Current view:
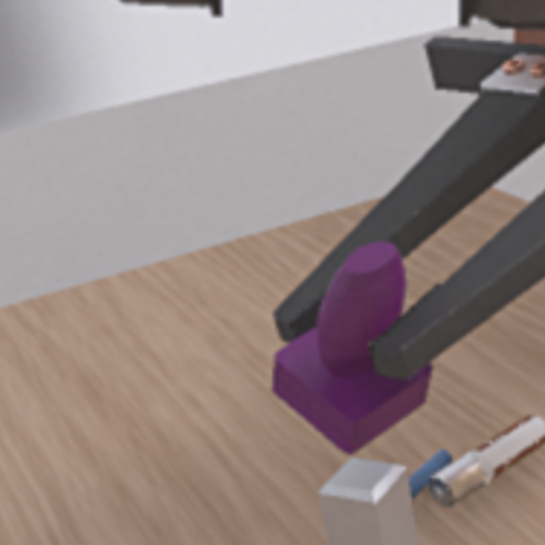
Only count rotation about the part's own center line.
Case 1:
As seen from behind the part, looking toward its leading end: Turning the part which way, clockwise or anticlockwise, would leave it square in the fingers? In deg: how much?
Anticlockwise, 2°
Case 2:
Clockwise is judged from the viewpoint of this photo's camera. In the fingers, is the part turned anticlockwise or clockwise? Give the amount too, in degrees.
Clockwise, 2°
